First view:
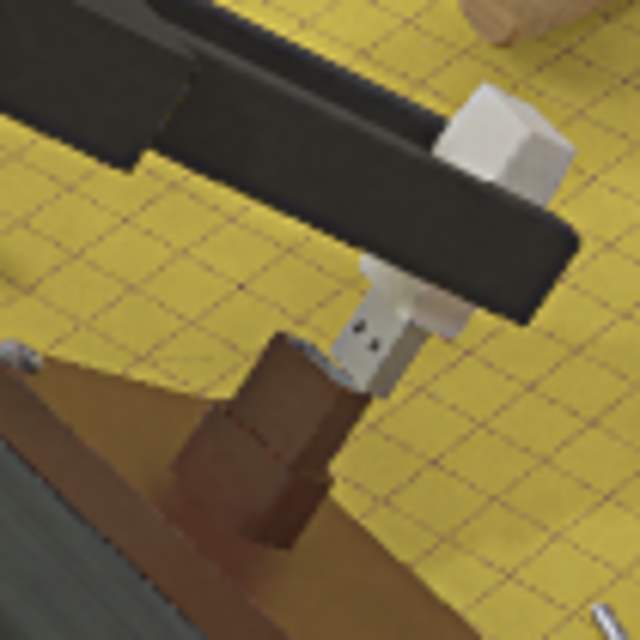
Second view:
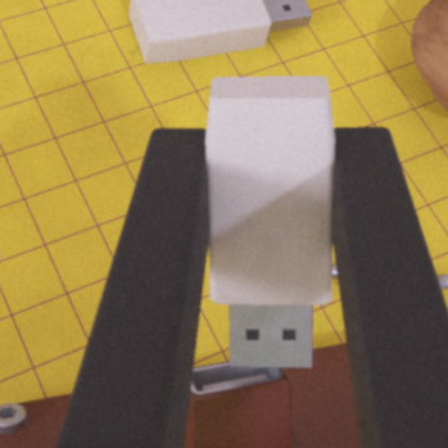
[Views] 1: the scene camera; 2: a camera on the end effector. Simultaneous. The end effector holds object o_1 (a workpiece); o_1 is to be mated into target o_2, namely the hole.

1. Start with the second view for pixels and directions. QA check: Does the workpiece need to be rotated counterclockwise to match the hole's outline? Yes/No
Yes
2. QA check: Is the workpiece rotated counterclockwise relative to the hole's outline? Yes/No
No
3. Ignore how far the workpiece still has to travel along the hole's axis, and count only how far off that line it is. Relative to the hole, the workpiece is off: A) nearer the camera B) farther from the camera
B
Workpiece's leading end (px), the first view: (356, 376)
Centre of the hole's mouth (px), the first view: (325, 363)
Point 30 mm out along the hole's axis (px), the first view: (446, 181)
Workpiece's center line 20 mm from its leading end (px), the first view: (437, 255)
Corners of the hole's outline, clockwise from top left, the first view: (287, 335), (308, 341), (364, 391), (343, 385)
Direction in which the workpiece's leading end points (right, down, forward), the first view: [-0.50, 0.77, 0.39]
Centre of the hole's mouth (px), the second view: (233, 374)
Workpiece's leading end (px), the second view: (270, 359)
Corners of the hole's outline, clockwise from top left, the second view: (187, 372), (268, 357), (280, 376), (196, 392)
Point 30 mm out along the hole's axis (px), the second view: (229, 187)
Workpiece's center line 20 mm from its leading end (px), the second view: (270, 237)
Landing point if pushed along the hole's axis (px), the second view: (271, 368)
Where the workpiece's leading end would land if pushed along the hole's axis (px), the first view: (350, 386)
